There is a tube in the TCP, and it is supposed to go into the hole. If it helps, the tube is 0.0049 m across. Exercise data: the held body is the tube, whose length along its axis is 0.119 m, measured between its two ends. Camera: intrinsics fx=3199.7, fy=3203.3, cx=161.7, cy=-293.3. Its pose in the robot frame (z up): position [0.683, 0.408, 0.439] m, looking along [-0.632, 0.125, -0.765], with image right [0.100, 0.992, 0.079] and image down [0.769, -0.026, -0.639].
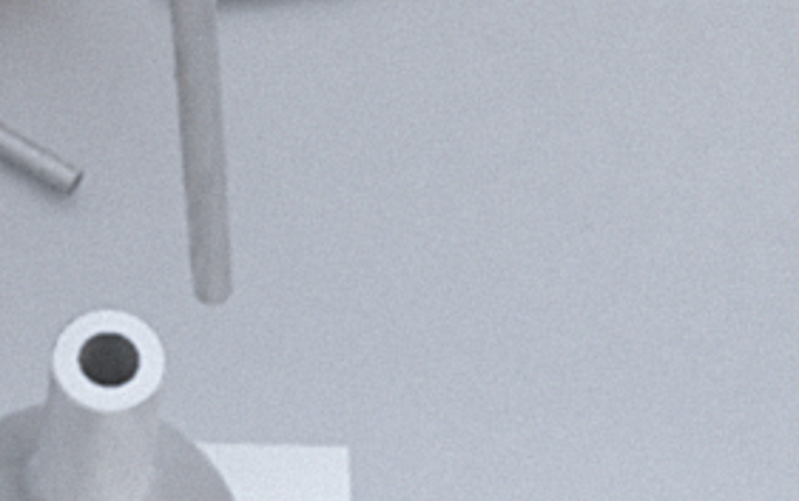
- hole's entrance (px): (109, 359)
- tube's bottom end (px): (212, 287)
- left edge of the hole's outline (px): (77, 354)
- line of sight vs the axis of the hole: 28.5°
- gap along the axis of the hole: 21.7 mm
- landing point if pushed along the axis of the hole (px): (196, 375)
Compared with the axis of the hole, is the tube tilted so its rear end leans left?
yes
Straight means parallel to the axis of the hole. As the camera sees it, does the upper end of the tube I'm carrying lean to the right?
No
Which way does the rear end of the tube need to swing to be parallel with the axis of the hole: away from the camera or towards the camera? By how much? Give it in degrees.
0.0°
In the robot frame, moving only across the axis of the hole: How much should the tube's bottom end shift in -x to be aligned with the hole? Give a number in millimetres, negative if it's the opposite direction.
2.7
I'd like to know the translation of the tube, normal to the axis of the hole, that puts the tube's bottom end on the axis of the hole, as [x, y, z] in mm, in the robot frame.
[-2.7, -10.7, 0.0]
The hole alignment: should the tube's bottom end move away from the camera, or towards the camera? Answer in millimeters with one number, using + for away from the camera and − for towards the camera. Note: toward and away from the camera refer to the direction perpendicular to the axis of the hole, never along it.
0.1
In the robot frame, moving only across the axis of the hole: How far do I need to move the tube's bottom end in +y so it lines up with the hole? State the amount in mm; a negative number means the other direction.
-10.7
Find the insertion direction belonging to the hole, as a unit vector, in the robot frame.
[0.00, 0.00, -1.00]
